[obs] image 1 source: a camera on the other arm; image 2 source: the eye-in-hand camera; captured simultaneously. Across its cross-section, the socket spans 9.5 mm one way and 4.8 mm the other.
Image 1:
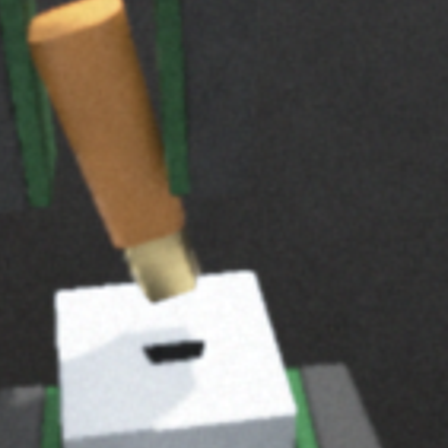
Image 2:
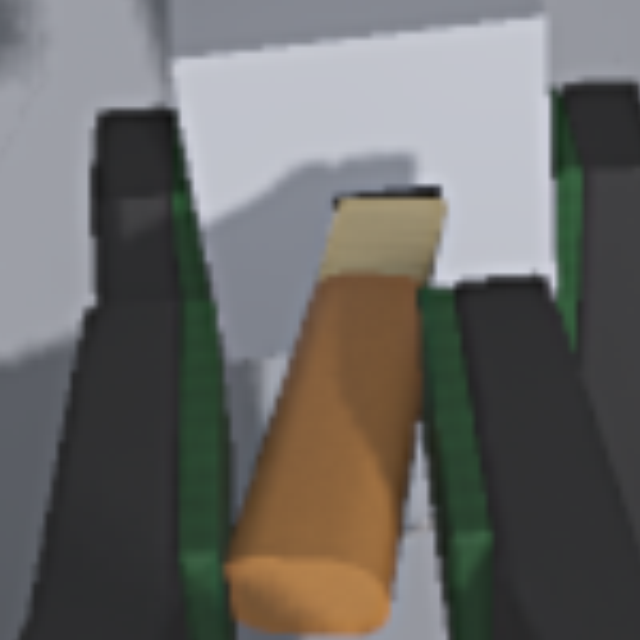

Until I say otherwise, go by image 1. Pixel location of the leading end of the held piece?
(171, 290)

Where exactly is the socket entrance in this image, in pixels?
(175, 352)

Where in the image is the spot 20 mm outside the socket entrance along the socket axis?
(167, 229)

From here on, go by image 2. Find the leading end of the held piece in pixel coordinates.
(395, 218)

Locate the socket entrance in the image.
(388, 212)

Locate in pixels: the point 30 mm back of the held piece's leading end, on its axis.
(329, 488)

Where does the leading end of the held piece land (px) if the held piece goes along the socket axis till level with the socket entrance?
(389, 166)

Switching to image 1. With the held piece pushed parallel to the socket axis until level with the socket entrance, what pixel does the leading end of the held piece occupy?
(174, 330)

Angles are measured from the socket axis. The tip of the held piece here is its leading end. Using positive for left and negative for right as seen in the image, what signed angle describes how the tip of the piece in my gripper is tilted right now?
-13°

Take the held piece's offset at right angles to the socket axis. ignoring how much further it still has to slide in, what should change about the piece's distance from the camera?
make it closer

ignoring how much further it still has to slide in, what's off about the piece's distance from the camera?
it's too far

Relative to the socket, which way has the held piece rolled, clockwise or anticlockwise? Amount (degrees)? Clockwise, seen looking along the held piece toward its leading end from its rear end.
Anticlockwise, 1°

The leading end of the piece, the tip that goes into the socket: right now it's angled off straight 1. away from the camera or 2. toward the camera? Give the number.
1

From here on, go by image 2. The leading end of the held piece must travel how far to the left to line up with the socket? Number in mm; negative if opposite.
0.5
